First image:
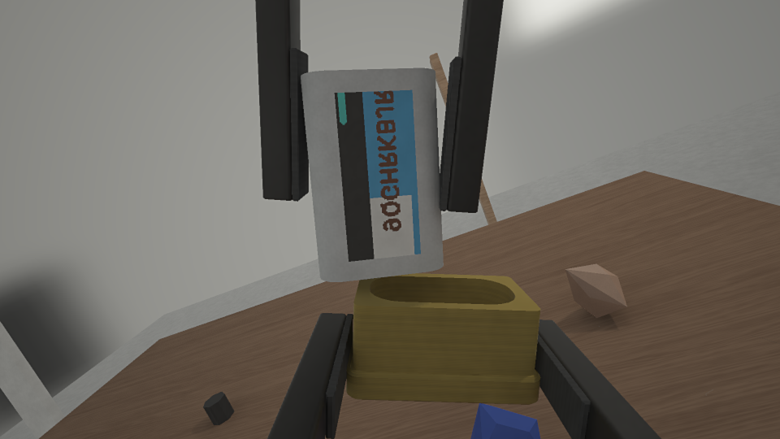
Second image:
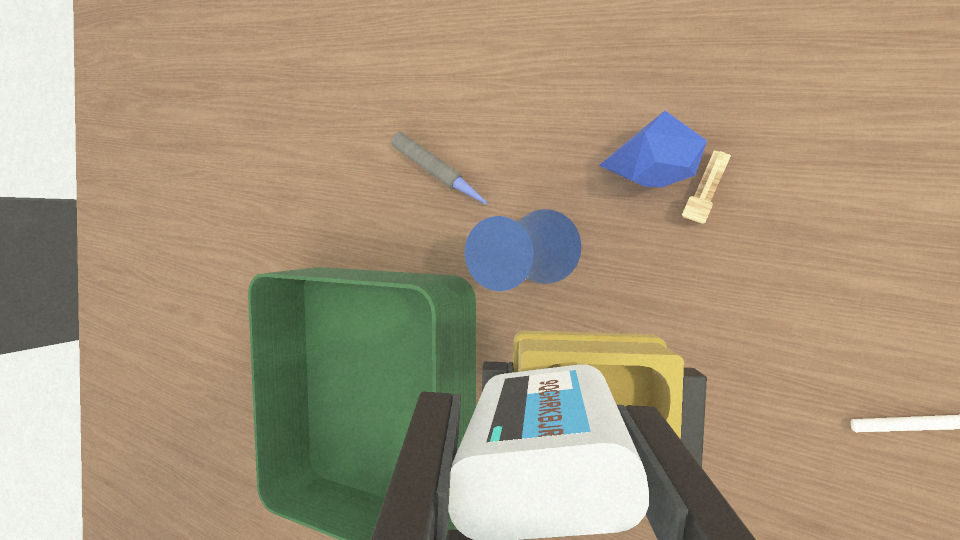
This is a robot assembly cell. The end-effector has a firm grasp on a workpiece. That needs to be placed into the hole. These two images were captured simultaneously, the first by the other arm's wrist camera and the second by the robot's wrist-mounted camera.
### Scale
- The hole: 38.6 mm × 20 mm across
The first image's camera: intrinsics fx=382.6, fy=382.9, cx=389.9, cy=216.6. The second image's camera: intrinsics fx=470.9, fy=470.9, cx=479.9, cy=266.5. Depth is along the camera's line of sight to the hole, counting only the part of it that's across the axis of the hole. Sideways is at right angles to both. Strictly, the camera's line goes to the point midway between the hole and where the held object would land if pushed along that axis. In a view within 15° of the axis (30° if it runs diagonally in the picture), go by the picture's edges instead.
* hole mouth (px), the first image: (441, 288)
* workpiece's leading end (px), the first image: (382, 268)
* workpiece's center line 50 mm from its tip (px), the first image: (368, 77)
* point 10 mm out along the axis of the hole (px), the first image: (442, 253)
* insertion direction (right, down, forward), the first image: [-0.03, 0.99, 0.16]
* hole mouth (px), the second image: (600, 399)
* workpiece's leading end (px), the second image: (544, 396)
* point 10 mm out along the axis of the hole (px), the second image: (608, 412)
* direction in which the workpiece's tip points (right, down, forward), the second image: [0.14, -0.05, 0.99]
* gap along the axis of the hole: 4.6 mm
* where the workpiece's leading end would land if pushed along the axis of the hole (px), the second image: (543, 391)
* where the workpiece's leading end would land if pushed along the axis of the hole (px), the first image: (381, 284)

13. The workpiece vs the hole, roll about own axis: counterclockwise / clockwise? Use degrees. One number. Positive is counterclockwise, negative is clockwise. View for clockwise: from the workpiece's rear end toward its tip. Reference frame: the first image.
10

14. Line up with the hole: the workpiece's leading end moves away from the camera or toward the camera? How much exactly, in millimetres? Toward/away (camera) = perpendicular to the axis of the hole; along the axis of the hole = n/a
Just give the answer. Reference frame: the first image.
toward, 0.9 mm

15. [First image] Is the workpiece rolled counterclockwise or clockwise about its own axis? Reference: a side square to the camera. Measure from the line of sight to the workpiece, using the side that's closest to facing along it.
counterclockwise

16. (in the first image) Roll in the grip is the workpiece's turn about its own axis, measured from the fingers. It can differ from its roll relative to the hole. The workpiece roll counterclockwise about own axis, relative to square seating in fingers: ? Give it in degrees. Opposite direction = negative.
13

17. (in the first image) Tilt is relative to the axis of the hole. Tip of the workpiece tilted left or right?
Right

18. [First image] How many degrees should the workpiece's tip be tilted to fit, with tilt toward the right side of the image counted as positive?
-5°

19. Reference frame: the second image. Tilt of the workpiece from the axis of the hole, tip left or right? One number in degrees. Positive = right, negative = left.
5
